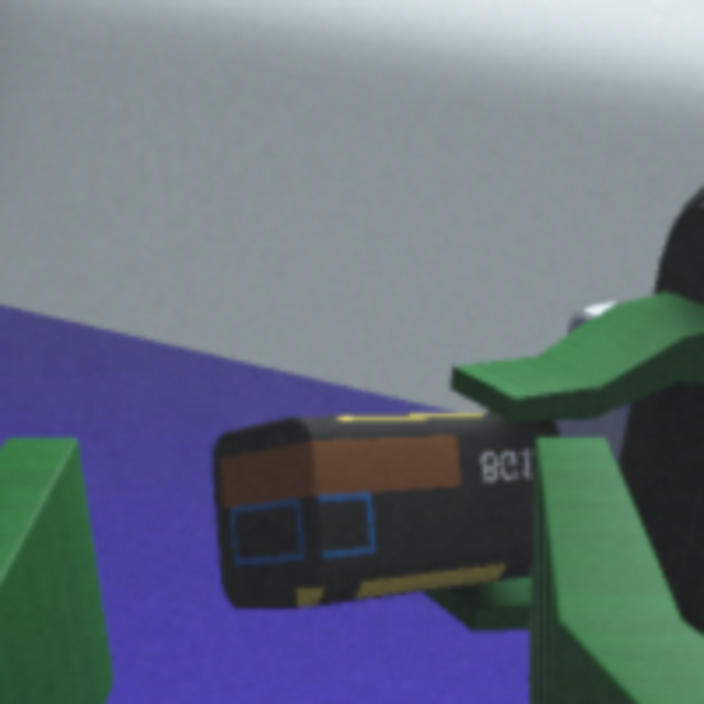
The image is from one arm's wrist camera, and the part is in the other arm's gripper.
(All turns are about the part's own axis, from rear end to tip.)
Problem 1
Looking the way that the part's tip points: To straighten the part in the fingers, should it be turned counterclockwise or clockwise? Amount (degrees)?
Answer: counterclockwise, 25 degrees
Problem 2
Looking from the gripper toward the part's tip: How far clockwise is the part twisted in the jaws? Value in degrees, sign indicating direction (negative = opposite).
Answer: 25
